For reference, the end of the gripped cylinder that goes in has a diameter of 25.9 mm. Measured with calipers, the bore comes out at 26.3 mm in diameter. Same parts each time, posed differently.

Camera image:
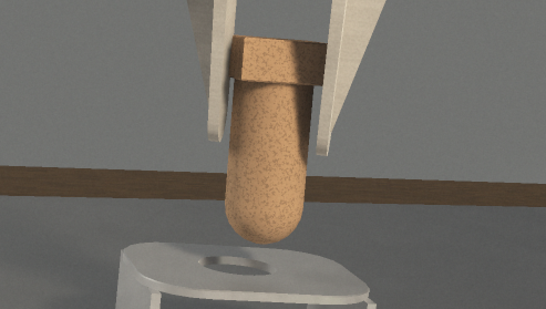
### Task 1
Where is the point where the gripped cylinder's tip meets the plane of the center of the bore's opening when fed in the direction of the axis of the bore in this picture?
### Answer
(257, 268)
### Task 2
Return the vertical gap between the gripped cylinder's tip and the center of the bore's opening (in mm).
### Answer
9

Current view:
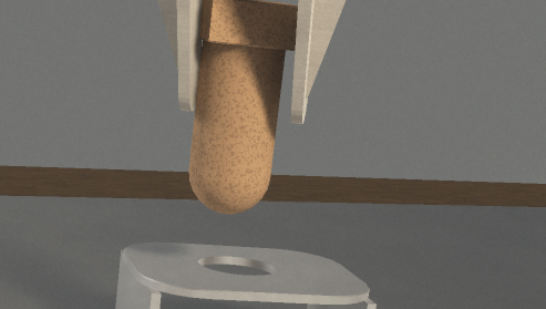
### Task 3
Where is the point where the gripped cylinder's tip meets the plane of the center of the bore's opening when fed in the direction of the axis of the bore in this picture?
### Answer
(218, 273)
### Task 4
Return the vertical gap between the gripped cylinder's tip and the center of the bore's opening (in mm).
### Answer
20

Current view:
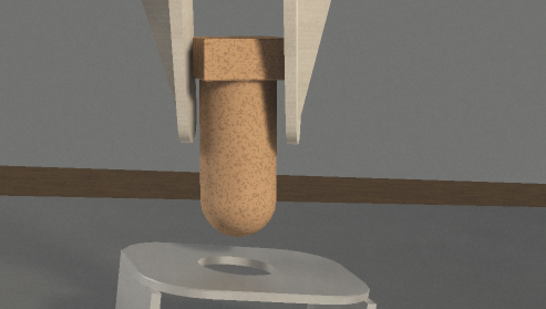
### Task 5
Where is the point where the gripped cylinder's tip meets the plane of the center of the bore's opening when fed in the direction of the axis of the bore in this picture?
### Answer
(236, 257)
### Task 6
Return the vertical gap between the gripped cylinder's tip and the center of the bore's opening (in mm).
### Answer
8

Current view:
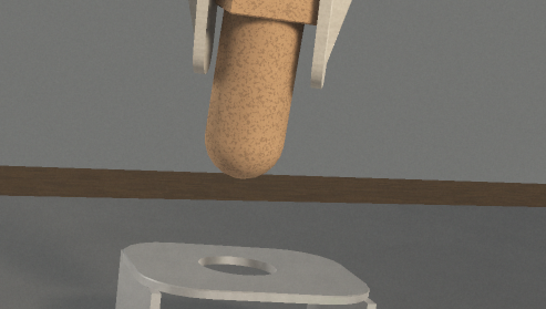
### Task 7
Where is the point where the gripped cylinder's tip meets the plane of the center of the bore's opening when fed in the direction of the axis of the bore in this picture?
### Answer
(228, 264)
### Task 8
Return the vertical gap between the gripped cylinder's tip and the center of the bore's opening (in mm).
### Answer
30

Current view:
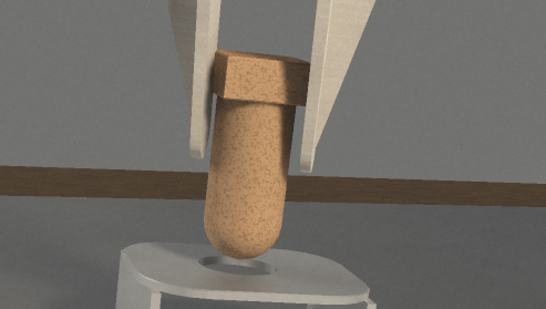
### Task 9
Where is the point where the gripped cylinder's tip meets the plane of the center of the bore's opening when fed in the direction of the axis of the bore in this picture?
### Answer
(237, 265)
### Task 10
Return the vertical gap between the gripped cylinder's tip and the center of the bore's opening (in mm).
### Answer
3
